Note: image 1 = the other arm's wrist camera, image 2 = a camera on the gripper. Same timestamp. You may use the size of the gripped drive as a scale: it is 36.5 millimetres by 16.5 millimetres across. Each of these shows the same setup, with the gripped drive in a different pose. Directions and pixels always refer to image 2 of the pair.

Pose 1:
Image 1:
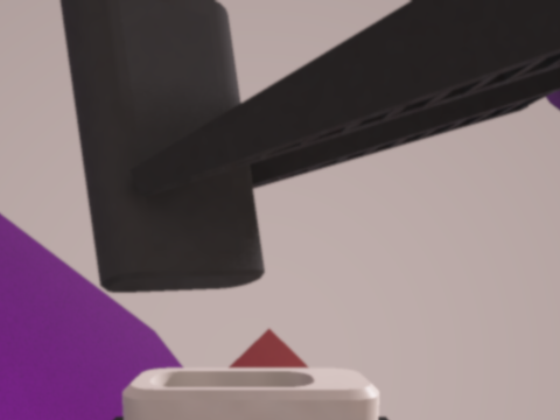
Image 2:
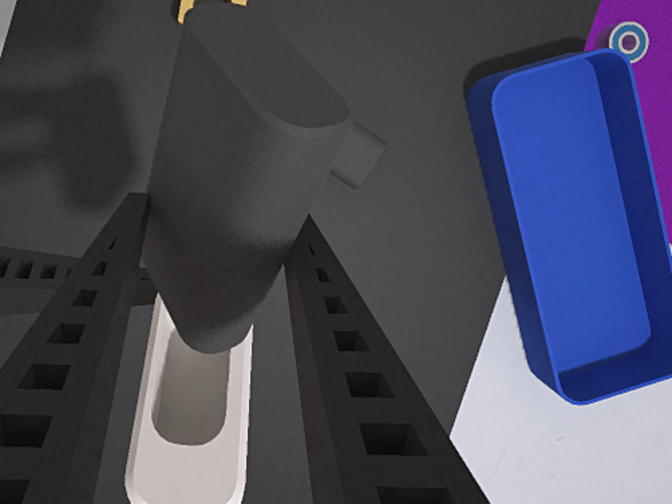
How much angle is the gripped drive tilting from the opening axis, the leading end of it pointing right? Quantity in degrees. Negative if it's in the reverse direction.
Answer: -12

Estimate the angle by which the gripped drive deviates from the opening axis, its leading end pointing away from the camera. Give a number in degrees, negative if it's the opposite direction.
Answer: -7

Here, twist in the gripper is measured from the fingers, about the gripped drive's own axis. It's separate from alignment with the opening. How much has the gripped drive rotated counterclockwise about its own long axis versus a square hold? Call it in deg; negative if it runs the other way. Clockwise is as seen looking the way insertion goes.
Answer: 29

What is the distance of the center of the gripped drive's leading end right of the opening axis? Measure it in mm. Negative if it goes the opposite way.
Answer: -1

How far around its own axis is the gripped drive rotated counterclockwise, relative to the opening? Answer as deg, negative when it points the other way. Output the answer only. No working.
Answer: 32
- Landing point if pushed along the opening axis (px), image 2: (190, 323)

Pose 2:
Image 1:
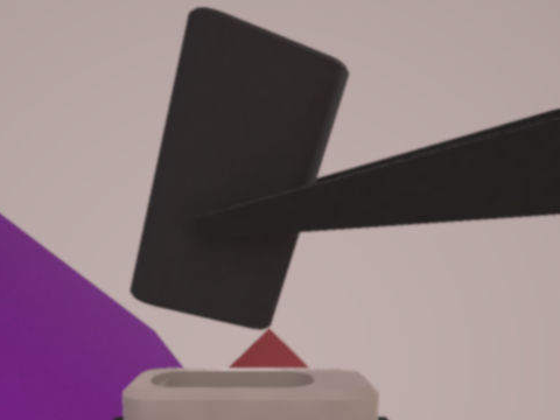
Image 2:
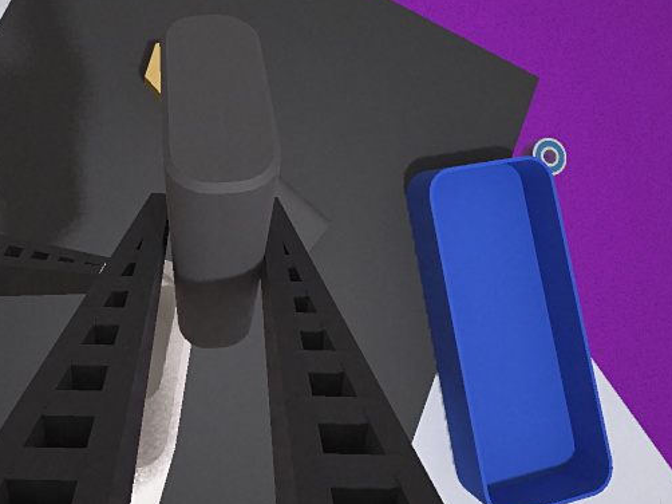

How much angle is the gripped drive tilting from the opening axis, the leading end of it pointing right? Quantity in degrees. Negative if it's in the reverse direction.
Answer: 7

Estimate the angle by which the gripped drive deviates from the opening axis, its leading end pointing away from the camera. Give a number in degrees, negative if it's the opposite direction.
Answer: 16

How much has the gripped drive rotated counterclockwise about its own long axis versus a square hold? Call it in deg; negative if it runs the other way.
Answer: 6

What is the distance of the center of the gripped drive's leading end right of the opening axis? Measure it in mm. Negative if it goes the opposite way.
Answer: 15

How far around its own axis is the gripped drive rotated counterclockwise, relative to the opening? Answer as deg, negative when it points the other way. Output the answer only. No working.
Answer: 12
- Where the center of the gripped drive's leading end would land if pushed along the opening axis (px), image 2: (200, 310)
